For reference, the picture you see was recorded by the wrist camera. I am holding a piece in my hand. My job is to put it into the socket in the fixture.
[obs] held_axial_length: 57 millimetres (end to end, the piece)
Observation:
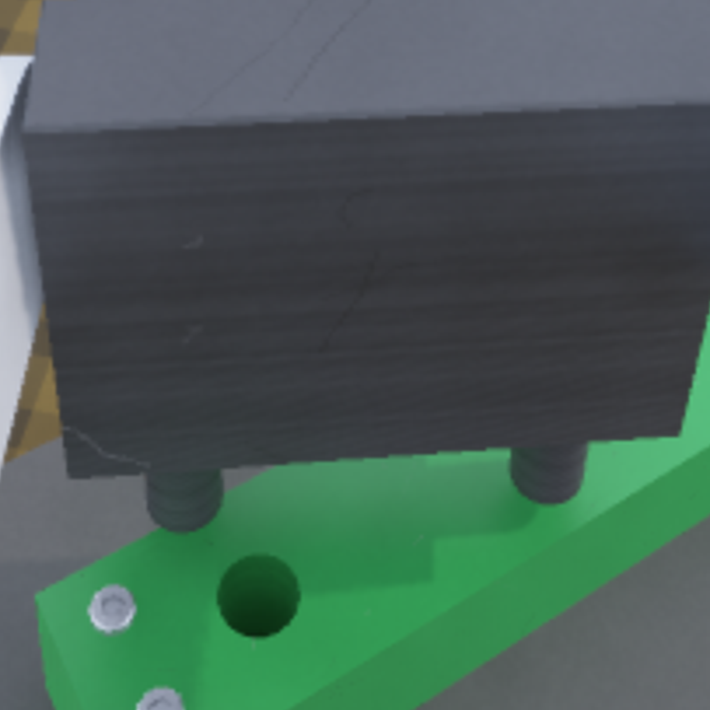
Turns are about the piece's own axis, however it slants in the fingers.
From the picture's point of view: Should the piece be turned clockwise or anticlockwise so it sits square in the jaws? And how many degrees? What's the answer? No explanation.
clockwise, 6°

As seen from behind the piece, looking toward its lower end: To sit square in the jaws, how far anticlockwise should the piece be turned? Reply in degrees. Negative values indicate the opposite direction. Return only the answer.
-6

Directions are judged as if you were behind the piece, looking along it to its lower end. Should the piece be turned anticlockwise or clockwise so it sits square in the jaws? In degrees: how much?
clockwise, 6°

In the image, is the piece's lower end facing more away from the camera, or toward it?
away
